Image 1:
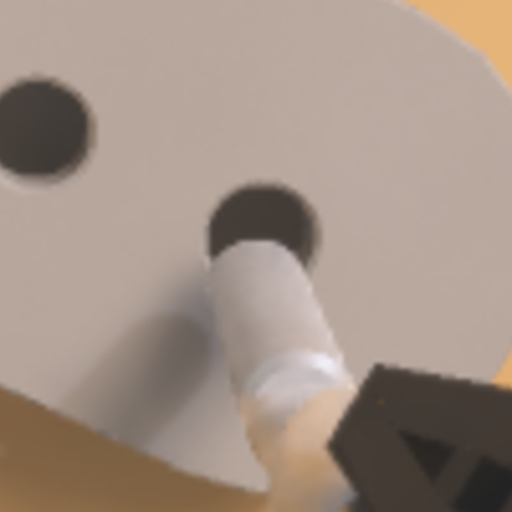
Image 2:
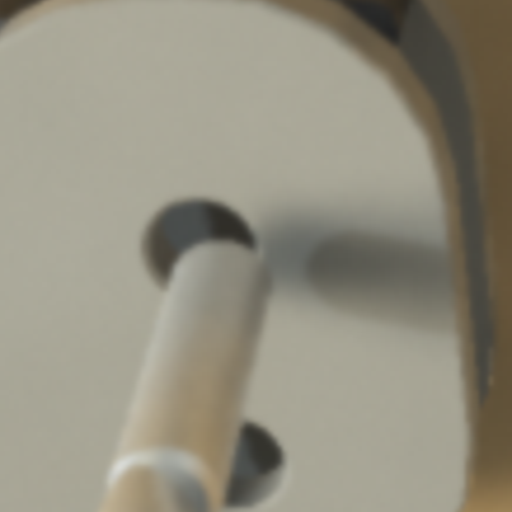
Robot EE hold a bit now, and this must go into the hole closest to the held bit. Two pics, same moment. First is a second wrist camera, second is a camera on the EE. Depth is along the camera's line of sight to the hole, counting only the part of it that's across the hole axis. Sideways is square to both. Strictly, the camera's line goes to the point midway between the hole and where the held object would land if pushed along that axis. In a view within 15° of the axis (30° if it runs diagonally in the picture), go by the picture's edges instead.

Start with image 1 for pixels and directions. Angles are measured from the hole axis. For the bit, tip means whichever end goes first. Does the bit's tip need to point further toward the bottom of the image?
Yes
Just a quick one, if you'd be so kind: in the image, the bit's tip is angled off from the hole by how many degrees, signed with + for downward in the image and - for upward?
-3°
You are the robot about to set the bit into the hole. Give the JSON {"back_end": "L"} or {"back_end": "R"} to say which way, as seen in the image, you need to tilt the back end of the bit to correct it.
{"back_end": "R"}
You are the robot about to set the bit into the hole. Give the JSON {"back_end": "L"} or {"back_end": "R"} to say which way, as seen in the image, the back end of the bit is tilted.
{"back_end": "L"}
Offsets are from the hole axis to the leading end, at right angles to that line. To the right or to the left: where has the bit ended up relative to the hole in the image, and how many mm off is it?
To the left, 1 mm
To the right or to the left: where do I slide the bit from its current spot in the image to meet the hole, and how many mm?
To the right, 1 mm
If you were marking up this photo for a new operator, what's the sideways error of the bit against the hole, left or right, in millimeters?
Left, 1 mm
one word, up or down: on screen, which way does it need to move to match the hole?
up
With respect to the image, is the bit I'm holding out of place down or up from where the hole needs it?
down
